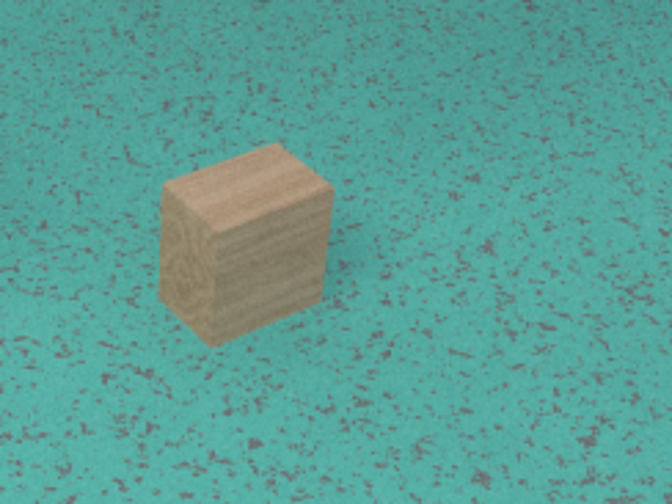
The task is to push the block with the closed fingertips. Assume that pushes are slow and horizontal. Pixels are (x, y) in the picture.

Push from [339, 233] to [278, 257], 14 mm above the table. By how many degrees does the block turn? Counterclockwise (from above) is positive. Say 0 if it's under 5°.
0
